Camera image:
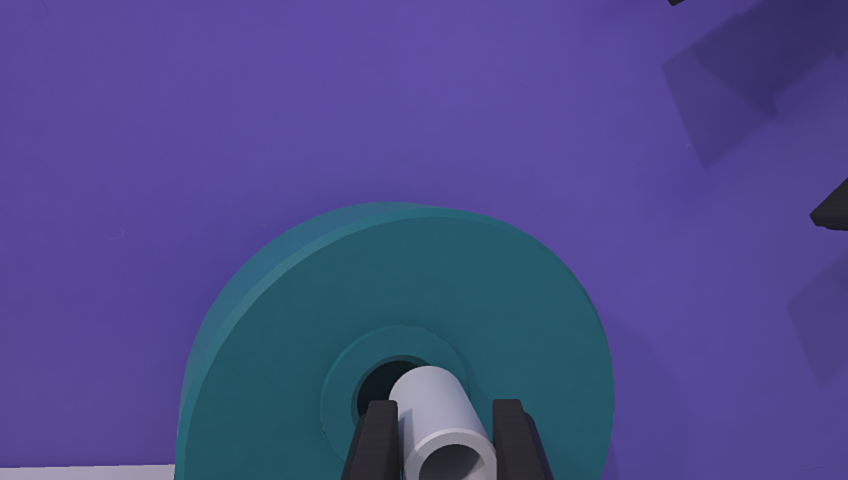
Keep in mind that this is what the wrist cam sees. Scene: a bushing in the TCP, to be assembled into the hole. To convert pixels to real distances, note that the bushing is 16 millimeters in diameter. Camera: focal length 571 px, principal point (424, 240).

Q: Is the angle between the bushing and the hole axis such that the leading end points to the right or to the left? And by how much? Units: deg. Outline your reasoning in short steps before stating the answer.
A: Leading end at (426, 402)
20 mm back along its center line: (443, 451)
If it were straight, that would be at (468, 445)
The difference has a component of 23.3 px to the left
At about 5.33 px/mm, that's 23.3 / 5.33 = 4.4 mm
Its tail end leans asin(4.4 / 20) = 13° that way, so its leading end points to the right
Final answer: 13° right

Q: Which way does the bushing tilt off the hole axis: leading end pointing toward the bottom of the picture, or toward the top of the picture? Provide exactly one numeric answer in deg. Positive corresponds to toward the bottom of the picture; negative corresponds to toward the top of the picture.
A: -1

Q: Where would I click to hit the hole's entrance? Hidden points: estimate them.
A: (398, 401)

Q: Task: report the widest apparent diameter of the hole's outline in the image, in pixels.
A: 82

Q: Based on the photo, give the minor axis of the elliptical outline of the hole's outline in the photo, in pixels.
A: 71

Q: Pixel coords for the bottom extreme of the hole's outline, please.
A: (398, 439)

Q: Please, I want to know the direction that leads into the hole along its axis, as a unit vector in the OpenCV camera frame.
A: [-0.36, -0.11, 0.93]

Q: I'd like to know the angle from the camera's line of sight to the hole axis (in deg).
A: 29

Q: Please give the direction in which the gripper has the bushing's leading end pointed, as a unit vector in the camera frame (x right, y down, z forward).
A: [-0.14, -0.14, 0.98]

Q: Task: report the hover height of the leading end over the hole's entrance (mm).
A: 1.9

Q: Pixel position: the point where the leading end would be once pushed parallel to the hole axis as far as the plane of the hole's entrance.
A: (423, 399)

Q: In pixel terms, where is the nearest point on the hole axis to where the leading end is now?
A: (401, 405)
